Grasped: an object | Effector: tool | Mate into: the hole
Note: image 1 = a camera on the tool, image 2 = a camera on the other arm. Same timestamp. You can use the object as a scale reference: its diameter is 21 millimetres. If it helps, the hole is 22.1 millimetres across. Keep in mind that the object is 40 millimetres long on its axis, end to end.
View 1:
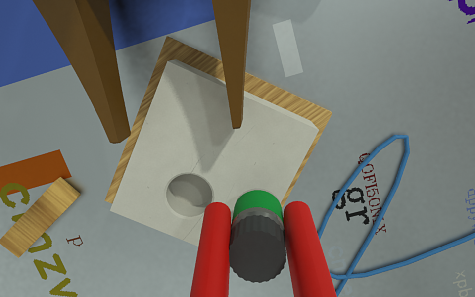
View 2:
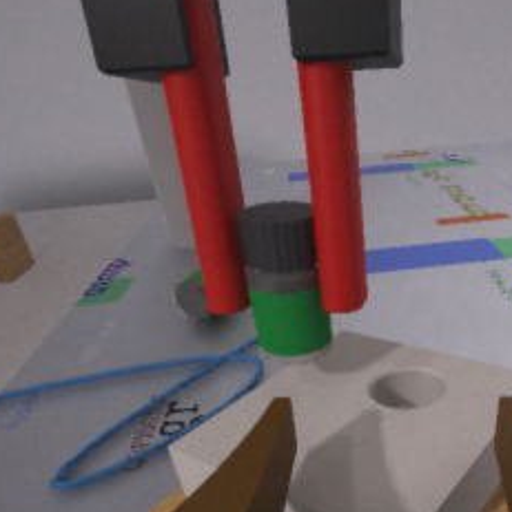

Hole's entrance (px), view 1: [188, 196]
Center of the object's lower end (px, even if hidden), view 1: [257, 208]
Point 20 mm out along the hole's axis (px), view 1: [182, 215]
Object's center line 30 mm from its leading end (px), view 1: [257, 242]
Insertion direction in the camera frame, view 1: [0.02, -0.28, 0.96]
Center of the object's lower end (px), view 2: [297, 350]
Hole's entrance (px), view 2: [408, 386]
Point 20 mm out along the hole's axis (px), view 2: [404, 324]
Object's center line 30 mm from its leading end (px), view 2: [283, 249]
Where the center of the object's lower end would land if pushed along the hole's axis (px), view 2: [303, 382]
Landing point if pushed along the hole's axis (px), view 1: [257, 198]
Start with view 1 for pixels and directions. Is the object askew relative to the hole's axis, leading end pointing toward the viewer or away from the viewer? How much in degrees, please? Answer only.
Away, 1°
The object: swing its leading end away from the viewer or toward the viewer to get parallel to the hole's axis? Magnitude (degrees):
Toward, 1°
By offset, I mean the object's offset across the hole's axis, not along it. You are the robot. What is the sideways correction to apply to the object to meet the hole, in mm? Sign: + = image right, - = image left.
-32 mm
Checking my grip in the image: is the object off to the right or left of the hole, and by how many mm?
Right, 32 mm
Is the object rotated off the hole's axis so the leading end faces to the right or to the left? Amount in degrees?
Right, 3°
